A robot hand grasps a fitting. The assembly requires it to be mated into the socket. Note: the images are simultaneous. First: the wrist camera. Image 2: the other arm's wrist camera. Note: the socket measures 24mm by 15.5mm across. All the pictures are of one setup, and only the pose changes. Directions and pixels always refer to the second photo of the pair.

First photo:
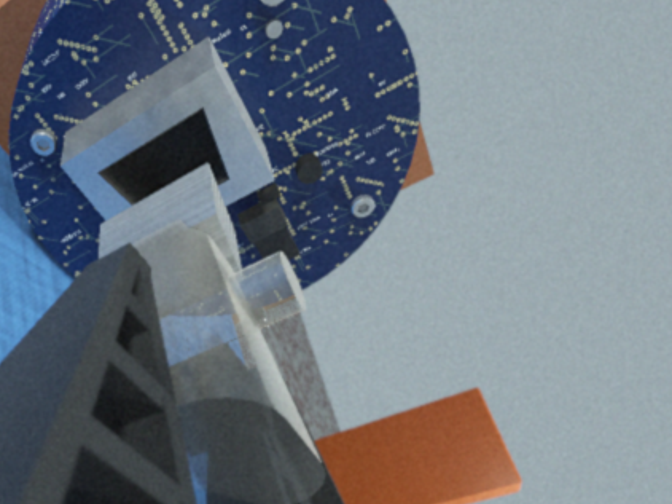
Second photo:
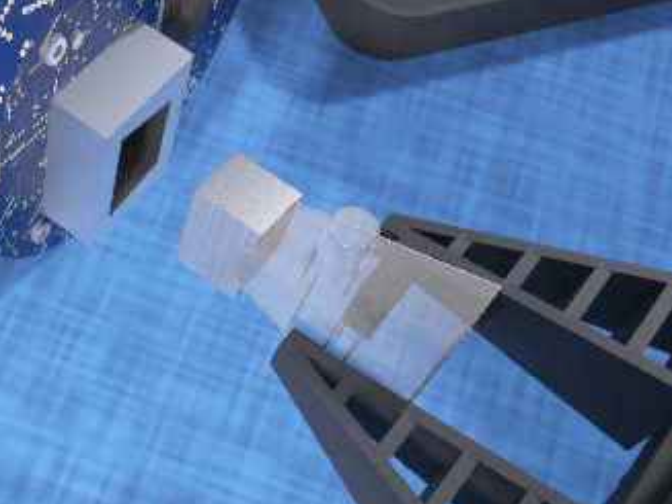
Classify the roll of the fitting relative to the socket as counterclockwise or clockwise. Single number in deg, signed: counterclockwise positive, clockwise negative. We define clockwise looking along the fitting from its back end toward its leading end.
0
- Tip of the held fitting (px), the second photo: [205, 202]
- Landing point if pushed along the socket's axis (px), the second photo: [139, 156]

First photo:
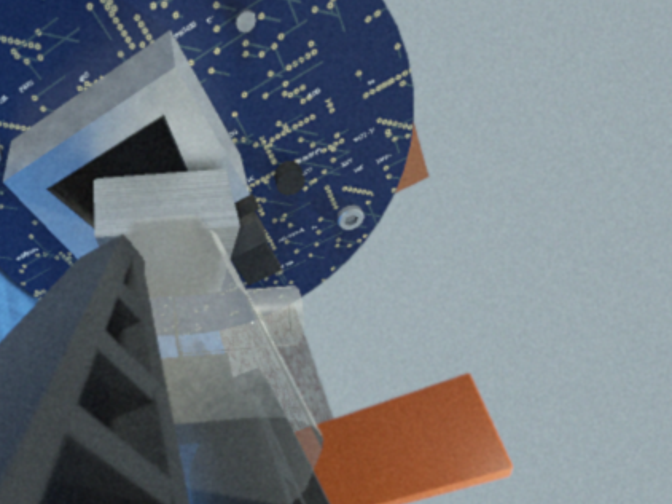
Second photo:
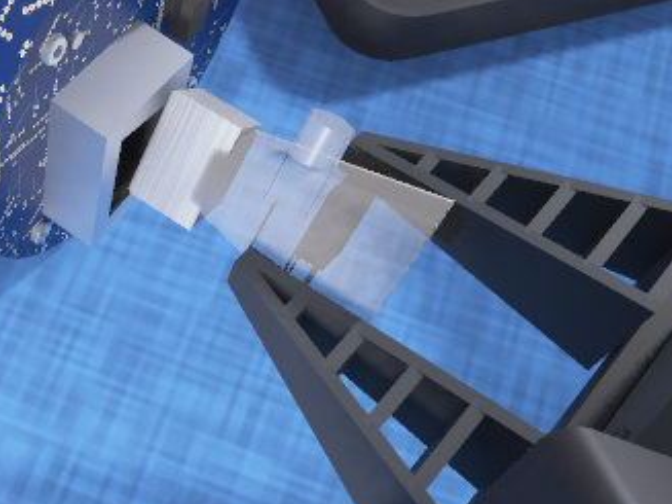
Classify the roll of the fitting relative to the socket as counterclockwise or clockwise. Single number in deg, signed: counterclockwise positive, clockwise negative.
-30
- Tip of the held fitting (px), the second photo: [164, 133]
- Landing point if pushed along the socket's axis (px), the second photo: [158, 129]

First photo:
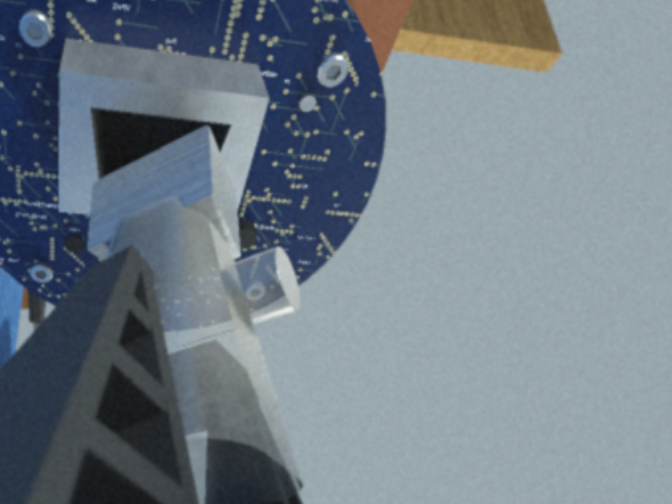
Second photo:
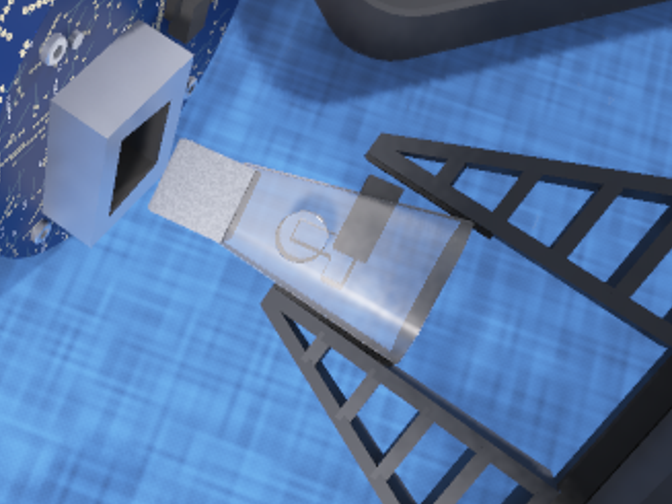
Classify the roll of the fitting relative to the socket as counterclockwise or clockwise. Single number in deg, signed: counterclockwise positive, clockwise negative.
+40
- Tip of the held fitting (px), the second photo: [171, 174]
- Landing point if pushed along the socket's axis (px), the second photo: [138, 152]

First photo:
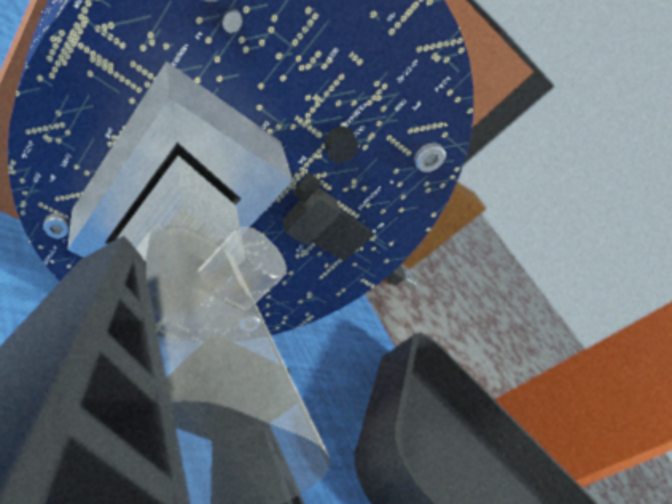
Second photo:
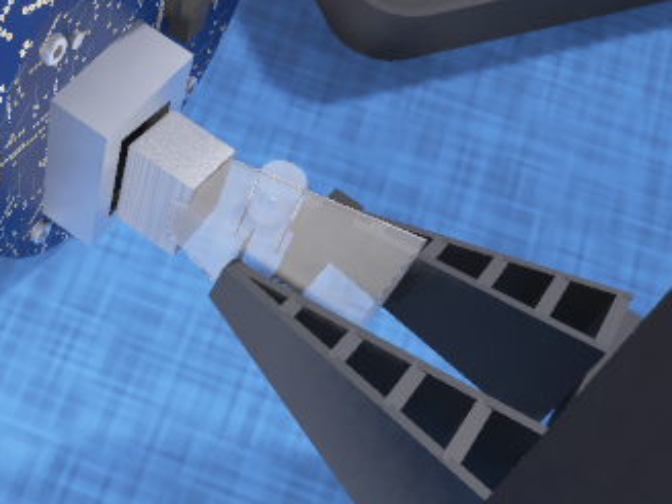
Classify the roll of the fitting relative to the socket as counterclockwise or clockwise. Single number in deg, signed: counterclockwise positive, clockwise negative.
0
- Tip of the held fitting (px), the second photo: [143, 159]
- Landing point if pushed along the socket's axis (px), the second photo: [139, 157]

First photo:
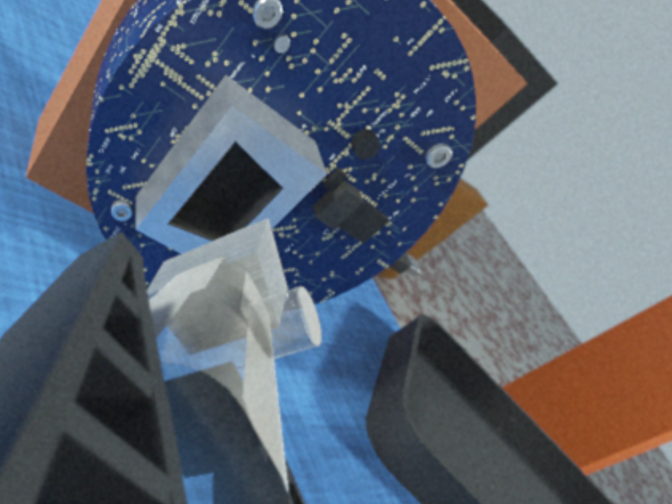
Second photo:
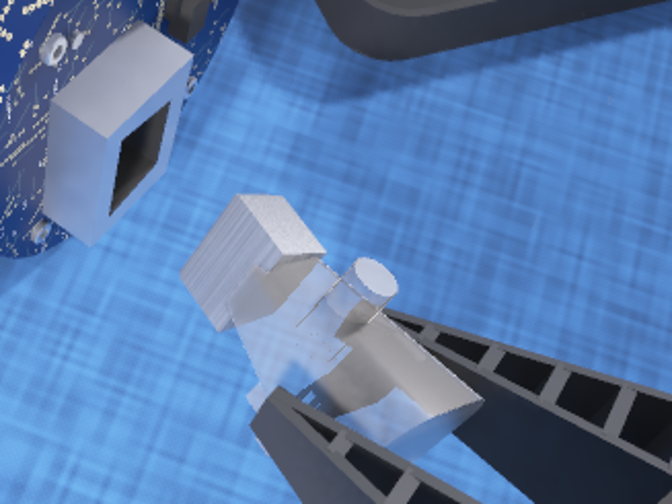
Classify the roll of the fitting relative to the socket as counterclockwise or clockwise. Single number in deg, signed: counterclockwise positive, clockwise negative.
-24
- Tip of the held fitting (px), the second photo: [231, 230]
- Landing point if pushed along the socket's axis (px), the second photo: [133, 162]
